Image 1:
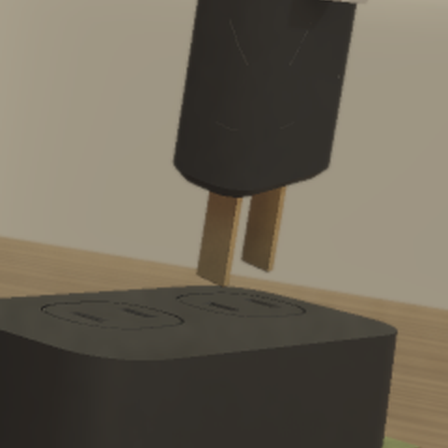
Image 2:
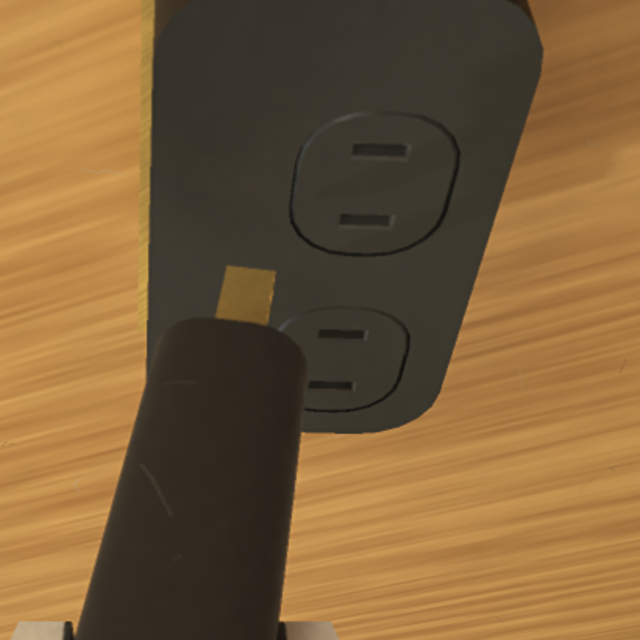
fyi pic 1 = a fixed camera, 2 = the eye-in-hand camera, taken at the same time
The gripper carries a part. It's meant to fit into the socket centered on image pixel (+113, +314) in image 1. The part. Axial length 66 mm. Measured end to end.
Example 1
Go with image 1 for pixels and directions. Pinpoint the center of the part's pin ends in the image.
[234, 273]
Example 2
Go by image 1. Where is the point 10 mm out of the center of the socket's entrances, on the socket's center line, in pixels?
[120, 259]
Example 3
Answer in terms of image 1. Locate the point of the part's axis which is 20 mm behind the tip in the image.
[251, 168]
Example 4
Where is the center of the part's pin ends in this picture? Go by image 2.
[248, 308]
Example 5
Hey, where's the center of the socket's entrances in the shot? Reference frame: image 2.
[372, 188]
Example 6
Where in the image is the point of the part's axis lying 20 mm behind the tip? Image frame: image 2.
[228, 414]
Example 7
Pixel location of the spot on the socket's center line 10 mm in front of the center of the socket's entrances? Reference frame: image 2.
[381, 243]
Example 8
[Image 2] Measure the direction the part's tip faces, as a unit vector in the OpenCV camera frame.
[0.17, -0.57, 0.80]
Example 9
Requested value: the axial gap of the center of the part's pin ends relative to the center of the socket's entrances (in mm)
9.9
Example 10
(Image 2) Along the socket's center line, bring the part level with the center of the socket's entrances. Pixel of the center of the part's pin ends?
[246, 254]
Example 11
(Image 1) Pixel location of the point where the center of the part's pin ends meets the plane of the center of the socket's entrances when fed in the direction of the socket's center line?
[227, 329]
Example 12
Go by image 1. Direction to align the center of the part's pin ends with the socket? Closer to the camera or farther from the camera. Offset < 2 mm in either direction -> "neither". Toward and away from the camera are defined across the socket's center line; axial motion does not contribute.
neither
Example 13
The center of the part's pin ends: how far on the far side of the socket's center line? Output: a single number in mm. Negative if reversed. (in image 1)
0.3
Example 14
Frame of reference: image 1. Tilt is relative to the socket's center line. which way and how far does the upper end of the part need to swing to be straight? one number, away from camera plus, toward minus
+13°
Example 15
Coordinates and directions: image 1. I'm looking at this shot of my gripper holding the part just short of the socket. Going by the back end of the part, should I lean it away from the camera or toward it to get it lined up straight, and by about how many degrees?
Away from the camera, 13°
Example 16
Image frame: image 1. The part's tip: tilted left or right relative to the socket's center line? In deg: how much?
1° left
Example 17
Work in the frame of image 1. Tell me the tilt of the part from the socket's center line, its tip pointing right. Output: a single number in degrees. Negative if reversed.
-1
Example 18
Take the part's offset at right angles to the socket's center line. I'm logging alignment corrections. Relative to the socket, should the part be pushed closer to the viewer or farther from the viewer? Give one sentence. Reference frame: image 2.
It should be pushed closer to the viewer.
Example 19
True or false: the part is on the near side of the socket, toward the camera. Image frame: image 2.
False
